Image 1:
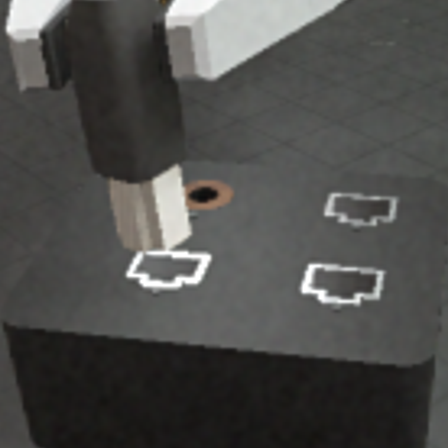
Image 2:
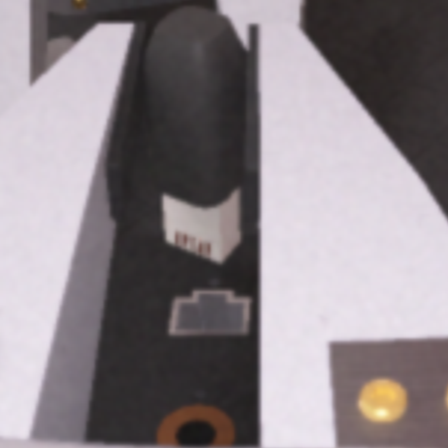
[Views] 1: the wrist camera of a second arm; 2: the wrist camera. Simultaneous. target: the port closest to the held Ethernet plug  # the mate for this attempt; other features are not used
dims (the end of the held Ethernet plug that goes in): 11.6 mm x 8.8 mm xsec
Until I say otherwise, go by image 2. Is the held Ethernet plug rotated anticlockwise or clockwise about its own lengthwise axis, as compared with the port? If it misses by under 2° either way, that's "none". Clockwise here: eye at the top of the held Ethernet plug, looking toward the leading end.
Clockwise

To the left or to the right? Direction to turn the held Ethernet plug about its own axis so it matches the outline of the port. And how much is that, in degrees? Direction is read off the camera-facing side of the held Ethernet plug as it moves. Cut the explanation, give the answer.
26° right

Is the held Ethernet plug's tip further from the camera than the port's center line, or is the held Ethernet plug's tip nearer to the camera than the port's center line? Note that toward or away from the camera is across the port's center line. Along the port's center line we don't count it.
Further

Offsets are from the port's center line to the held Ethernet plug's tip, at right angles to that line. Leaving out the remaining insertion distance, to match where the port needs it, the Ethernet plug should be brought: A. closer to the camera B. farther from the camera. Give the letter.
A

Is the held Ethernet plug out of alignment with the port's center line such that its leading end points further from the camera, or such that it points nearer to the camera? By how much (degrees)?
1° further

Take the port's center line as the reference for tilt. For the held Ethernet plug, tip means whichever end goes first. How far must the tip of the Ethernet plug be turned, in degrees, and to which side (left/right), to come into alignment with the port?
4 degrees, right
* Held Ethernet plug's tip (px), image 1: (154, 236)
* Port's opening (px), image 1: (168, 265)
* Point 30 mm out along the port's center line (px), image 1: (154, 125)
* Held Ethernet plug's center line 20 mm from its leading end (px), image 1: (135, 136)
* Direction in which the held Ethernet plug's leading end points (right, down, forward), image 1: [0.10, 0.79, 0.61]
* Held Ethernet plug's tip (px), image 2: (202, 242)
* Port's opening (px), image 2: (210, 316)
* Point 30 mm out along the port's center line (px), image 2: (190, 193)
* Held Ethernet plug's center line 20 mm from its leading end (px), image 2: (199, 156)
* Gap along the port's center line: 11.7 mm
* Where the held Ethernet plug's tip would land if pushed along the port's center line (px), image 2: (209, 286)
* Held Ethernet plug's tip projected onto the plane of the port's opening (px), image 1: (160, 289)

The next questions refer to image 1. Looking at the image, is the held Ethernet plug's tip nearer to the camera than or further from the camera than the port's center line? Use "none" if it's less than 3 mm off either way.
Nearer

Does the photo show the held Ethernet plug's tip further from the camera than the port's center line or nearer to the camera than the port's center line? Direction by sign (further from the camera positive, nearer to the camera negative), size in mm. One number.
-7.7
